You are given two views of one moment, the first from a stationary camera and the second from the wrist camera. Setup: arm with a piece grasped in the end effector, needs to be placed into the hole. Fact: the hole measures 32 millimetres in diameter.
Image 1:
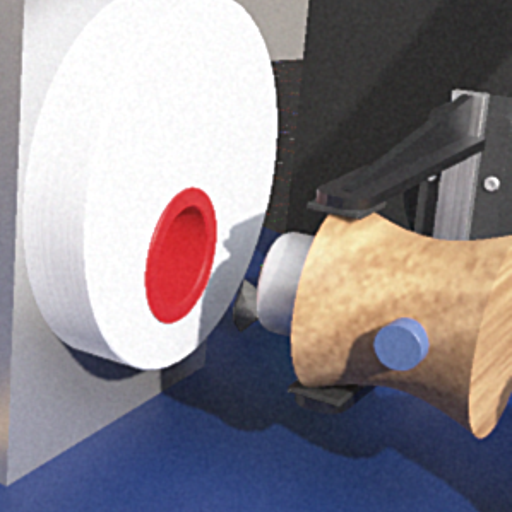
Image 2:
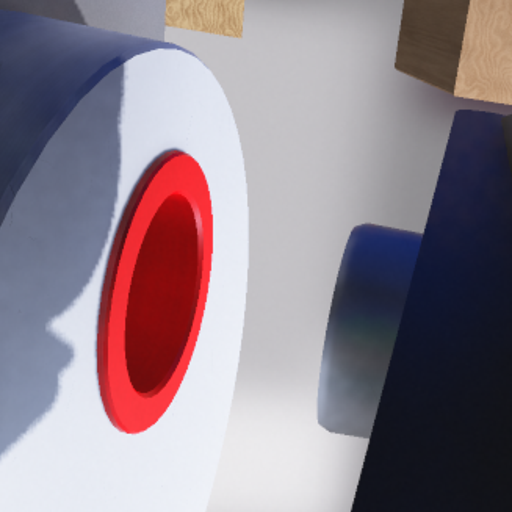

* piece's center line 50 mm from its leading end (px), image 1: (443, 320)
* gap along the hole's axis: 28.2 mm
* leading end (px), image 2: (339, 325)
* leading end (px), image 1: (278, 280)
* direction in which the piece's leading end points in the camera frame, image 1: [-0.77, -0.19, 0.61]
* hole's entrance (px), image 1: (184, 256)
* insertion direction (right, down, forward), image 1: [-0.77, -0.18, 0.61]
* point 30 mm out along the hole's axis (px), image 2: (356, 328)
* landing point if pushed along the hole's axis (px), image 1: (197, 261)
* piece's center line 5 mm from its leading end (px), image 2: (372, 331)
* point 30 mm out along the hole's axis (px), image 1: (272, 277)
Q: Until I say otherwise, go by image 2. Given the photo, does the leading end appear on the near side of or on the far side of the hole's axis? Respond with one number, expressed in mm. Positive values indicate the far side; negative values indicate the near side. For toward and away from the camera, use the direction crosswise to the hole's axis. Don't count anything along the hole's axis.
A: -9.9
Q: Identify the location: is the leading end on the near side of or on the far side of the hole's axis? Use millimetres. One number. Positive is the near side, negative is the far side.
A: 9.9
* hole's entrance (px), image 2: (168, 294)
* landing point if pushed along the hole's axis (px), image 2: (146, 291)
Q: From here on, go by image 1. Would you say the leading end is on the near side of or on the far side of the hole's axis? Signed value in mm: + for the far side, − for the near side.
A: 9.8
